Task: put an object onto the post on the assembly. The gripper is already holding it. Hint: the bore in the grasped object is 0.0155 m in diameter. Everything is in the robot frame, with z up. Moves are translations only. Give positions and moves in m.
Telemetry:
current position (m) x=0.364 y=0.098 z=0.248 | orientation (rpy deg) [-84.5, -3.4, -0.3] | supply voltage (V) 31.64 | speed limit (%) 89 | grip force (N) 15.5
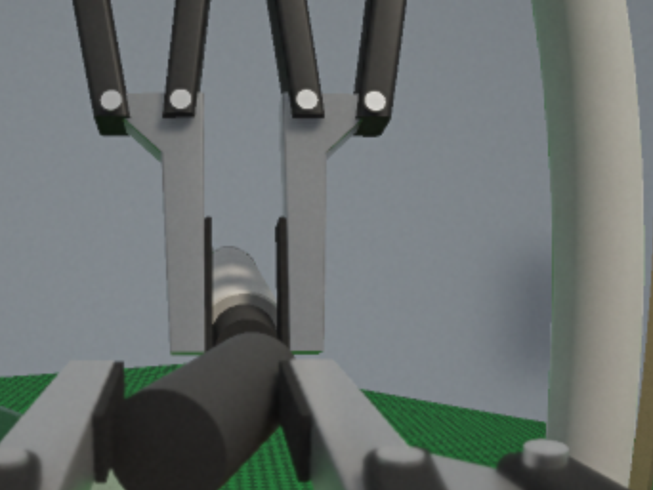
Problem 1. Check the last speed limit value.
89%

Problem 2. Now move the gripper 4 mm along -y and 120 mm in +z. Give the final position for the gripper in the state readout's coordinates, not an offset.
x=0.364 y=0.094 z=0.368
